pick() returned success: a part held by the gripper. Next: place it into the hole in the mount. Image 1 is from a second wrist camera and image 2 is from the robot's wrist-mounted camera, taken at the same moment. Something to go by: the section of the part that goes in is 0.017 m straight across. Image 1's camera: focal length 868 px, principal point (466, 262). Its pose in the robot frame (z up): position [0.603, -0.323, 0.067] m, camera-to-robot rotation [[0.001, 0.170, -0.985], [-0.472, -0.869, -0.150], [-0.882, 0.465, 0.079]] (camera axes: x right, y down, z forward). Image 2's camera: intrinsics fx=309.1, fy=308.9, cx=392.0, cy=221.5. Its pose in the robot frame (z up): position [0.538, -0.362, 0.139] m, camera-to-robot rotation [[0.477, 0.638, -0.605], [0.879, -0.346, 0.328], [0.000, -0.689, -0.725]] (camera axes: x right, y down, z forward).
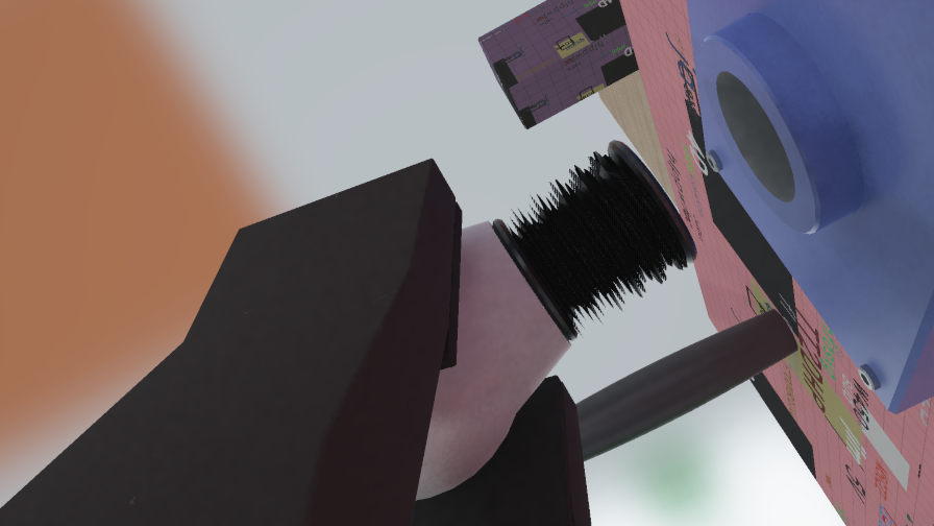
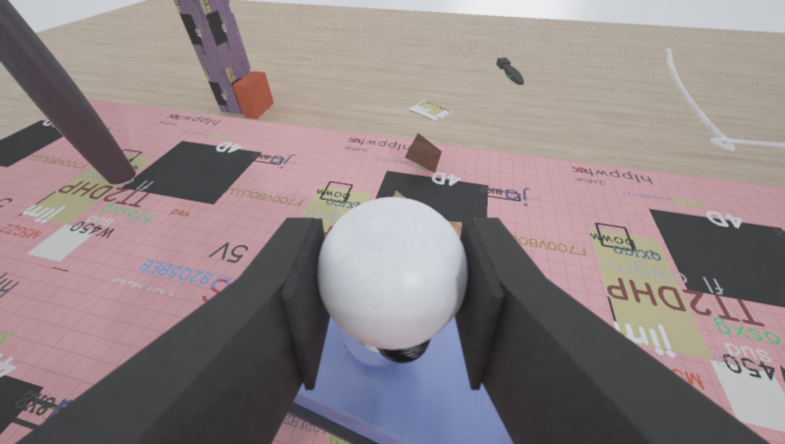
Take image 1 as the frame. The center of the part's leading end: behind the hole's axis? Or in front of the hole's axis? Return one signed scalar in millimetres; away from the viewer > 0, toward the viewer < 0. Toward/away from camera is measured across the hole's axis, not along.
-12.0

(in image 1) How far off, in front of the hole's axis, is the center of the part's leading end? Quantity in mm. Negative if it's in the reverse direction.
+12.0

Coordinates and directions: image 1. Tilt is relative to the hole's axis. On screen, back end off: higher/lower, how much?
Lower, 6°

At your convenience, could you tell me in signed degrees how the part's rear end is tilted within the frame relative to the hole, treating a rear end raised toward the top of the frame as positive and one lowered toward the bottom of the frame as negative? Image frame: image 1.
-6°
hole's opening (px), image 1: (754, 137)
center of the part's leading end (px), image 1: (656, 198)
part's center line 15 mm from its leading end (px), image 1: (544, 273)
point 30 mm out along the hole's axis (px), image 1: (539, 250)
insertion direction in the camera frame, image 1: [0.88, -0.47, -0.08]
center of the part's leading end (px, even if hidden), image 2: (402, 333)
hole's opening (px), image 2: (381, 325)
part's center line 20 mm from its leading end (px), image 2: (397, 303)
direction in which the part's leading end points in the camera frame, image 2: [0.08, 0.64, 0.77]
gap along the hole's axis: 15.8 mm
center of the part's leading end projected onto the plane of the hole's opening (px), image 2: (401, 354)
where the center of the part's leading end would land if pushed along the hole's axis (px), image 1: (785, 131)
